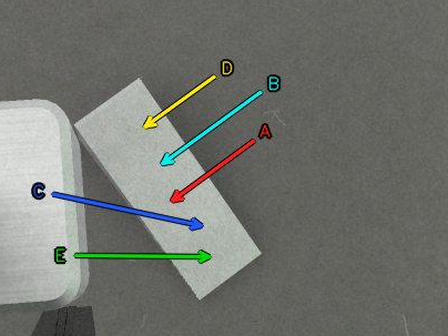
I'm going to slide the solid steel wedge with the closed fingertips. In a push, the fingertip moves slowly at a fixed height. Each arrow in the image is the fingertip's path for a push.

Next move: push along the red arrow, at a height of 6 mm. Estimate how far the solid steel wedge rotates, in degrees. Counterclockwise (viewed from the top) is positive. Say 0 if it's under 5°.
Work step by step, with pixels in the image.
The push goes from (253, 141) to (172, 200).
In the image, it goes mostly left.
The center of mass is at (153, 170).
The push's line passes below the center of mass.
Pushing left, below the center of mass, turns it clockwise.
Answer: -33
